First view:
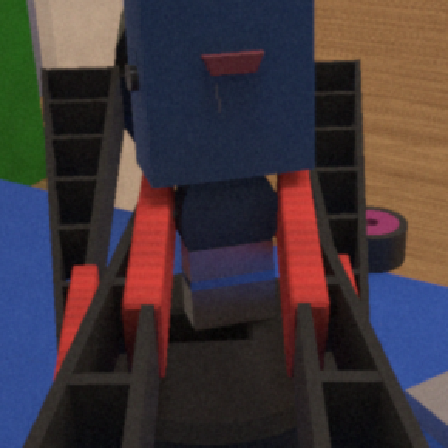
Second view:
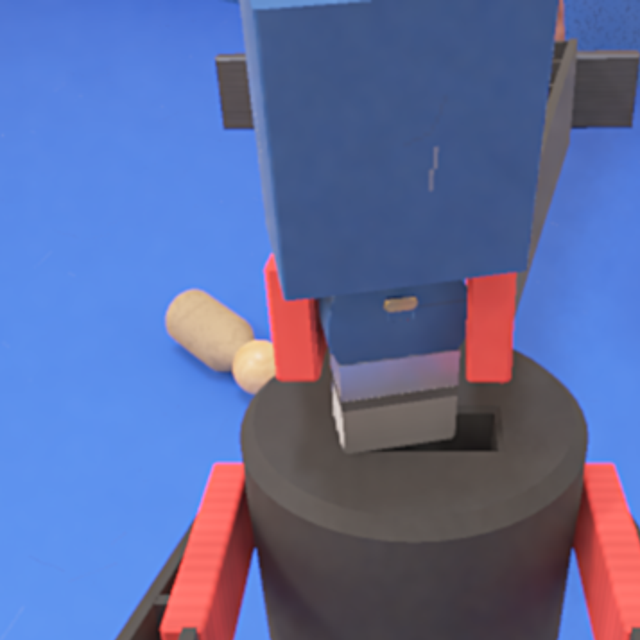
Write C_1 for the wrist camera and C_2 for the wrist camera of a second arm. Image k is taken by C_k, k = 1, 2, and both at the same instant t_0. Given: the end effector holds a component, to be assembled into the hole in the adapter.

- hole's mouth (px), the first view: x=199, y=323
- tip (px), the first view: x=229, y=315
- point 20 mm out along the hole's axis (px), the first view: x=195, y=219
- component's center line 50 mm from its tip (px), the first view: x=217, y=14
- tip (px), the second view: x=394, y=428
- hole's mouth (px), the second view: x=434, y=427
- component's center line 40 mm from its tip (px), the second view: x=393, y=124
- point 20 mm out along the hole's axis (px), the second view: x=436, y=286
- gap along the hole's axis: 0.7 mm
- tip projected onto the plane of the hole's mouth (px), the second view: x=394, y=433
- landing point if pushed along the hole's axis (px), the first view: x=230, y=318
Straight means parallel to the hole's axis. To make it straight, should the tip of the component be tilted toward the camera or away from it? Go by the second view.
The tip should be tilted 7° toward the camera.
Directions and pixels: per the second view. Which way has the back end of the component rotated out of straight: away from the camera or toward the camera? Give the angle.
Toward the camera, 7°
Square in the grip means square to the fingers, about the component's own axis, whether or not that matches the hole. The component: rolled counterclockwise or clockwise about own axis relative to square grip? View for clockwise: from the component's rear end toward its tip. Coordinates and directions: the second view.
counterclockwise
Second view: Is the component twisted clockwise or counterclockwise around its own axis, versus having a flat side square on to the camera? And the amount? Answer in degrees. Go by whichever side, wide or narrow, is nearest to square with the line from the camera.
counterclockwise, 12°
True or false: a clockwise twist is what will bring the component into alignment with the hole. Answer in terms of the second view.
True
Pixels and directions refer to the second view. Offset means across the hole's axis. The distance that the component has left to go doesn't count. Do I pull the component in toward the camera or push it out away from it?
Push it out away from the camera, 1.1 mm.
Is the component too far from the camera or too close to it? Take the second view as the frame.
Too close to the camera, by 1.1 mm.
